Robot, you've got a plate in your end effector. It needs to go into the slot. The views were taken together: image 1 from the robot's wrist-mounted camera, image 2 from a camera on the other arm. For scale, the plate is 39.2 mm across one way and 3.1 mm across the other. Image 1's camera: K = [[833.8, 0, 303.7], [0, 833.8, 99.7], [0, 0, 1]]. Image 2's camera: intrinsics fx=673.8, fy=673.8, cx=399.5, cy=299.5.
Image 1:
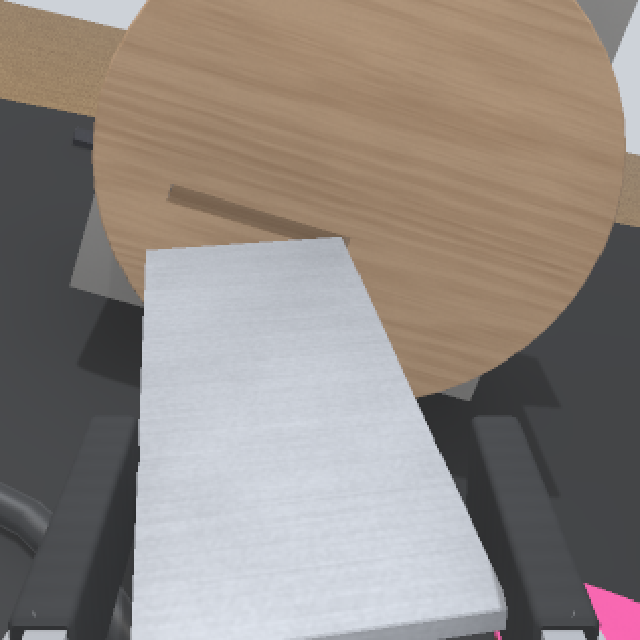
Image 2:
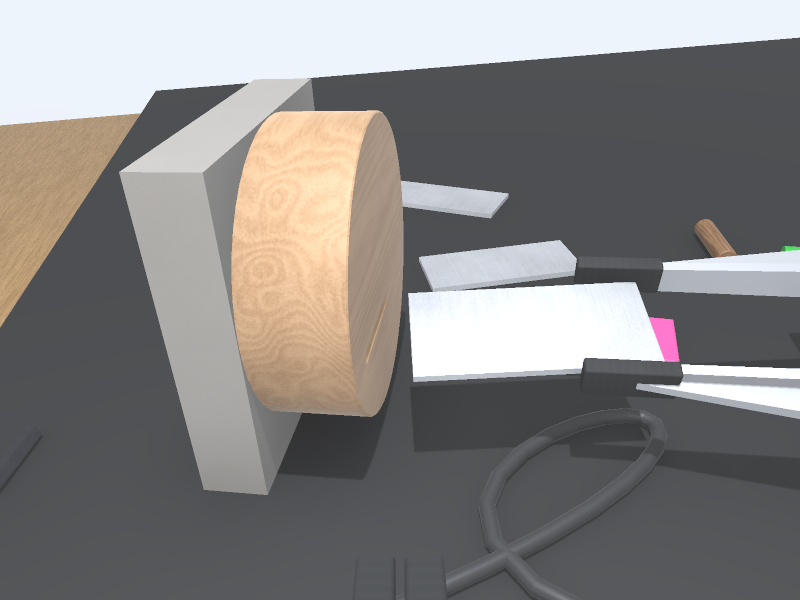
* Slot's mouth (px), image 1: (259, 219)
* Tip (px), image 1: (245, 249)
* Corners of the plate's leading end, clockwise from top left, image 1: (145, 249), (341, 236), (341, 249), (146, 263)
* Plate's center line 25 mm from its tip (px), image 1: (259, 316)
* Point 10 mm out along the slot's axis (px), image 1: (256, 238)
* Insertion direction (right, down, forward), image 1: [0.00, -0.24, 0.97]
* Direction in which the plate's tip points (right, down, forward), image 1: [-0.16, -0.29, 0.94]
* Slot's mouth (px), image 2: (376, 327)
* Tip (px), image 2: (410, 335)
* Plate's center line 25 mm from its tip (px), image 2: (478, 331)
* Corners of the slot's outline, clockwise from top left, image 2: (385, 295), (385, 304), (366, 363), (365, 353)
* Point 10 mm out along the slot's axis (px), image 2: (403, 328)
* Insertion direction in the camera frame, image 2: [-0.99, -0.03, 0.15]
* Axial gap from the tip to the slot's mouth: 13 mm
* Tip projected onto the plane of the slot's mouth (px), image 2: (376, 333)
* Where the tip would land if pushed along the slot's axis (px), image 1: (249, 225)
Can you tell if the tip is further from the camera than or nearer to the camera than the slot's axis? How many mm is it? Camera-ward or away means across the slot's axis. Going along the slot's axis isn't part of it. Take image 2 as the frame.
0 mm
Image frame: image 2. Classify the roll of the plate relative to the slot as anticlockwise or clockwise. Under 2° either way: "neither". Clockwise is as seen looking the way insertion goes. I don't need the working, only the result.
Anticlockwise
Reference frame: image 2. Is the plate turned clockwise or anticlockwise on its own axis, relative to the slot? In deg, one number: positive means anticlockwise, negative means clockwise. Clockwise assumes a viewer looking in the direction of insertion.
+18
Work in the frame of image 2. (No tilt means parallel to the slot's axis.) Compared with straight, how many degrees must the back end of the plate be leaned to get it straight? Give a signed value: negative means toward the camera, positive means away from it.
-8°
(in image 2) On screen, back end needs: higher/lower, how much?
Lower, 5°
